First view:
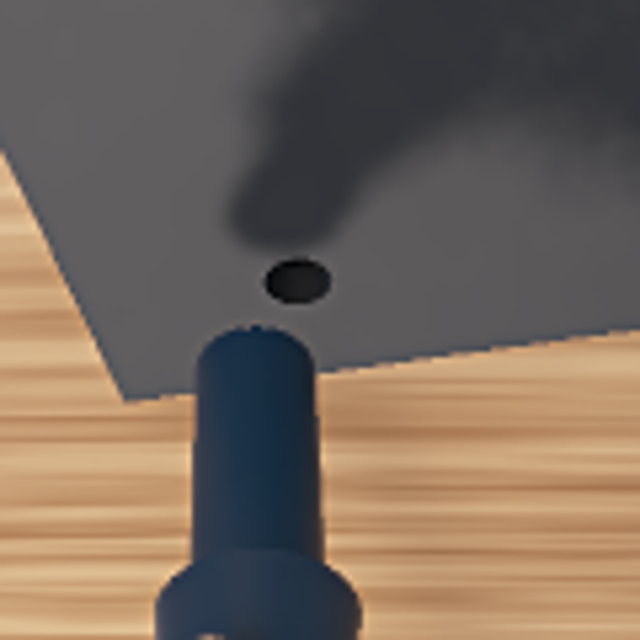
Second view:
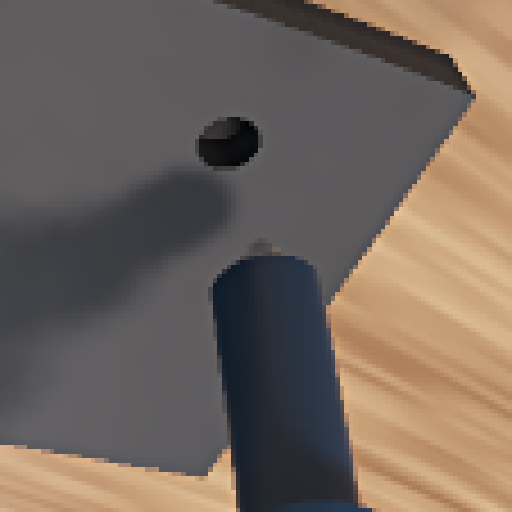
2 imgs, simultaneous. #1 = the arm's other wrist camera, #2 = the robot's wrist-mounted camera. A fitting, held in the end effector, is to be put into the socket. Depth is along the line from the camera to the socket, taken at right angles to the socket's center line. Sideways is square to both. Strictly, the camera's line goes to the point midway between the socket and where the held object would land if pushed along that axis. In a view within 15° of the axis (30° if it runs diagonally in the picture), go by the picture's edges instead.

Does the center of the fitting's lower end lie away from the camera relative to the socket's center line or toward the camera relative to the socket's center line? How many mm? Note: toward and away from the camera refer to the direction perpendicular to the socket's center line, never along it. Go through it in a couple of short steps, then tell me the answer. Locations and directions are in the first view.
The first view: leading end at [254, 335], socket at [298, 282]
The second view: leading end at [259, 249], socket at [229, 143]
Let g be the gap along the axis, d the offset away from the first view's camera, and s the offset to the right in the first view
s ≈ -4.4 mm
In the first view it looks 4.7 mm out along the axis: 0.74 g + 0.67 d + 0.01 s = 4.7
In the second view it looks 11.1 mm out along the axis: 0.62 g - 0.46 d - 0.63 s = 11.1
Solving: g = 10.3 mm, d = -4.3 mm
Answer: toward, 4.3 mm
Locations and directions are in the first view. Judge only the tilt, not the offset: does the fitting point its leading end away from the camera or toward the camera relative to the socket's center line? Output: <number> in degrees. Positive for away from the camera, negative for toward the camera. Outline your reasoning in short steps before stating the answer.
Leading end at [254, 335]
30 mm back along its center line: [257, 579]
If it were straight, that would be at [260, 616]
The difference has a component of 32.8 px toward the camera
At about 6.34 px/mm, that's 32.8 / 6.34 = 5.2 mm
Its back end leans asin(5.2 / 30) = 10° that way, so its leading end points away from the camera
Answer: 10
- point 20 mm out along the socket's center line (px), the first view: [306, 445]
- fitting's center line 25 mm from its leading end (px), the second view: [291, 458]
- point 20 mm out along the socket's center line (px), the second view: [275, 269]
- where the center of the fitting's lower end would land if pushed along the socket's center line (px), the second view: [237, 187]
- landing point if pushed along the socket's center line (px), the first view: [251, 254]
